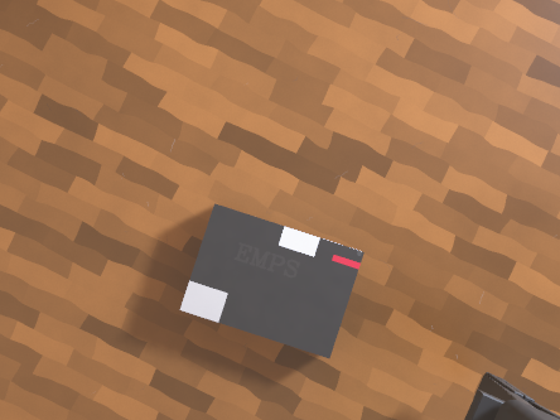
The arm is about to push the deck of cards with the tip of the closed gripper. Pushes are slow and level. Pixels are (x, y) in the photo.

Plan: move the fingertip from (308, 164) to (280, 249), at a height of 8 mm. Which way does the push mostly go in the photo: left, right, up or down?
down

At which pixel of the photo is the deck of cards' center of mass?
(271, 279)

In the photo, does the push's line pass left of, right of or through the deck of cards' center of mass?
Through it

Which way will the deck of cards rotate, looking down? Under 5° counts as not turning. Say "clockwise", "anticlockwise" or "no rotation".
no rotation
